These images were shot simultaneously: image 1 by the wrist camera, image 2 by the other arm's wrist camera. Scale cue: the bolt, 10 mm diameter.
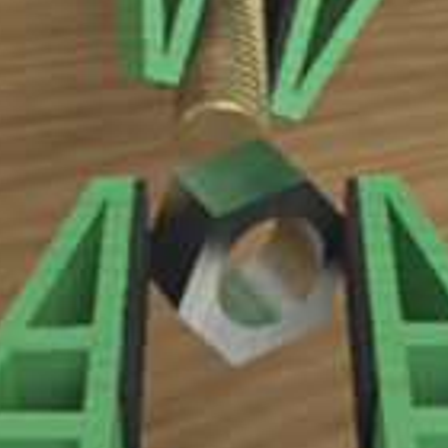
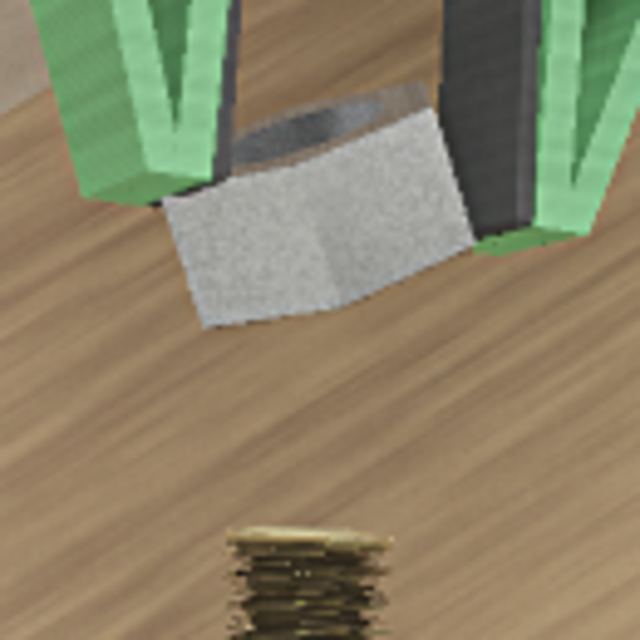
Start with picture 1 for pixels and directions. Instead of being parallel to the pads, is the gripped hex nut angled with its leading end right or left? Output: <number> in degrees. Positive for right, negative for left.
-28
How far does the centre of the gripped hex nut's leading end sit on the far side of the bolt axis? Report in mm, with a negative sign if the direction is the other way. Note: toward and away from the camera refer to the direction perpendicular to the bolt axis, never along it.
-3.7
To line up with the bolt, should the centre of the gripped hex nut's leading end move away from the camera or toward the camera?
Away
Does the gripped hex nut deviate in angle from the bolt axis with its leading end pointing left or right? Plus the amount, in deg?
Left, 28°
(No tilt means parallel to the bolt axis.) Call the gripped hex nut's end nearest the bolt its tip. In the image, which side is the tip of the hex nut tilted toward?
Left
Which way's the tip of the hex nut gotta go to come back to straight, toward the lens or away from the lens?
Toward
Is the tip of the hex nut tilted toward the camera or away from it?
away
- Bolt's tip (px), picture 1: (220, 139)
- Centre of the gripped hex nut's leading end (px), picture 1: (226, 224)
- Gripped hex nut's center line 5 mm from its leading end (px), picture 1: (252, 252)
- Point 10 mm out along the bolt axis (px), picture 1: (220, 213)
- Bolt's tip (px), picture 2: (309, 533)
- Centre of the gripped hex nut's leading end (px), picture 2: (338, 271)
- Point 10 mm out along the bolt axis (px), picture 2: (318, 361)
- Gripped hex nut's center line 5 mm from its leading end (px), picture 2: (313, 190)
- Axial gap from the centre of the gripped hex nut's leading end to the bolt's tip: 14.8 mm
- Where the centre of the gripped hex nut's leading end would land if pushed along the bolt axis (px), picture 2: (326, 529)
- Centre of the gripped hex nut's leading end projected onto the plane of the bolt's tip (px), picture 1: (227, 112)
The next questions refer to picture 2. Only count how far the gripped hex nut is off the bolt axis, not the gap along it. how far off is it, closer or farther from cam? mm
closer, 3.7 mm
